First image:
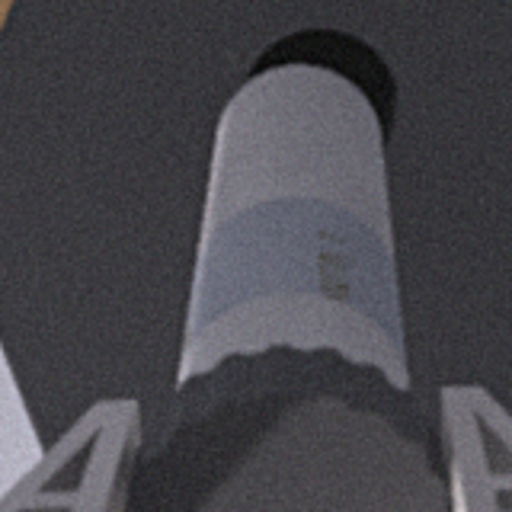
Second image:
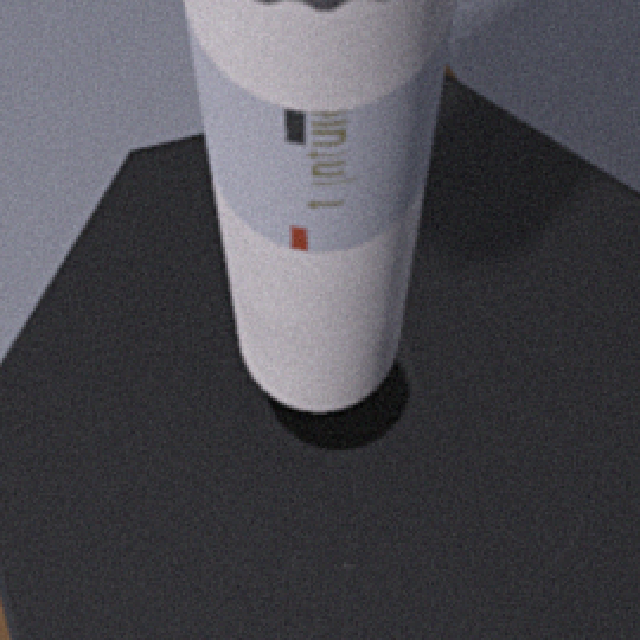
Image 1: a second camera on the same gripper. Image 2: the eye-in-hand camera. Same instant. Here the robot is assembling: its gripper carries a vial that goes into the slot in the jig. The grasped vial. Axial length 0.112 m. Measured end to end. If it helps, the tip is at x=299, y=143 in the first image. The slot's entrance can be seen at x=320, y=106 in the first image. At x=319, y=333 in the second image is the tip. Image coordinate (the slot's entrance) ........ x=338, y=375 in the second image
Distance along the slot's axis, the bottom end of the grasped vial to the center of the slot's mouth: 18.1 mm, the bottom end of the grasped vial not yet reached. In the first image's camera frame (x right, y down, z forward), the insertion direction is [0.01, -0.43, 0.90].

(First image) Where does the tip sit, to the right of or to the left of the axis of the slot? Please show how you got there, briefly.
Tip at x=299, y=143, slot at x=320, y=106
Gap along the axis ≈ 18.1 mm
Pushed straight in, it lands at x=300, y=106
Its miss has a component of 20.1 px to the left
Scale that way ≈ 6.63 px/mm
Offset = 20.1 / 6.63 = 3.0 mm
=> Left
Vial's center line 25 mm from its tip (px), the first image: x=297, y=203
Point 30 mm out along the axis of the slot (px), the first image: x=320, y=170
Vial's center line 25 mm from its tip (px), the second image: x=319, y=261
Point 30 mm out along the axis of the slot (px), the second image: x=341, y=303
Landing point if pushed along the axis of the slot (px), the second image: x=319, y=374
